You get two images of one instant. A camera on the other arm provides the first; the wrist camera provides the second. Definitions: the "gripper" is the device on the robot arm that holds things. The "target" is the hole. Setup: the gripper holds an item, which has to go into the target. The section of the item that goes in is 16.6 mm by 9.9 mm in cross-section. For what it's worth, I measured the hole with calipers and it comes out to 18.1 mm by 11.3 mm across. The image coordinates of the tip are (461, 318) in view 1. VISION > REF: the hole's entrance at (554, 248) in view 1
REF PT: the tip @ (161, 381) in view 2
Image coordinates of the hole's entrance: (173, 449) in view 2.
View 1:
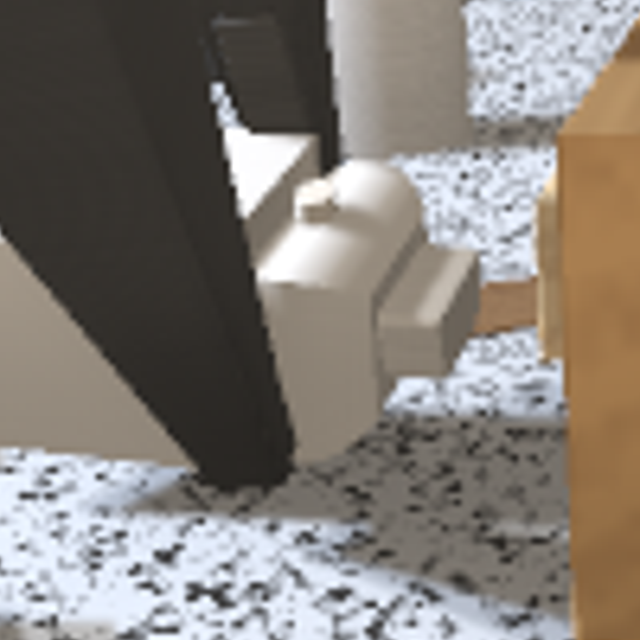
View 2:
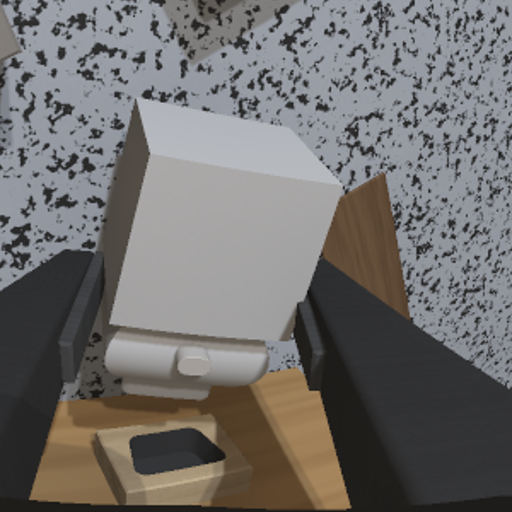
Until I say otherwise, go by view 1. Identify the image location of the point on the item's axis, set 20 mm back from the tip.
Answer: (295, 300)
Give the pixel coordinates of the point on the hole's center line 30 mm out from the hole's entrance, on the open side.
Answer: (295, 250)
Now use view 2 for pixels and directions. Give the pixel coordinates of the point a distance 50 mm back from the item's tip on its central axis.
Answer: (227, 149)
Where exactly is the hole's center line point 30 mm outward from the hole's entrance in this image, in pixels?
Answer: (191, 324)
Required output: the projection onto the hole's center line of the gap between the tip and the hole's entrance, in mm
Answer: 11.2 mm
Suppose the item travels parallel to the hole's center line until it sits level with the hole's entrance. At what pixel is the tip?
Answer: (156, 423)
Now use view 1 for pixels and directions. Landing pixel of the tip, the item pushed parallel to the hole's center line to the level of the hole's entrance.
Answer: (557, 317)
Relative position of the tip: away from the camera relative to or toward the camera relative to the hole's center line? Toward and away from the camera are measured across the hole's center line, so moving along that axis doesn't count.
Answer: Away
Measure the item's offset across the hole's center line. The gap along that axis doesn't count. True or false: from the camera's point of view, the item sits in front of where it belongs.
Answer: False
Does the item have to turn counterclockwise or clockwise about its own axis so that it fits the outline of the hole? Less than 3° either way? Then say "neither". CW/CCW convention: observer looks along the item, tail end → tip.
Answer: Counterclockwise
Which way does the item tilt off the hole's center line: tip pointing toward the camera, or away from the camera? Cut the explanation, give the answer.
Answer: Toward
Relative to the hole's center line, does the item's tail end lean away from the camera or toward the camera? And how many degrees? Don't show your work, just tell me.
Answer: Away, 3°
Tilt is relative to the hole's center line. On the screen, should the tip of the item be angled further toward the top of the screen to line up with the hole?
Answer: Yes
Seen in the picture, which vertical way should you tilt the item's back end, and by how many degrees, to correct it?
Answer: Down, 6°
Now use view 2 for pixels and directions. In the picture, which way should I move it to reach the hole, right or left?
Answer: right
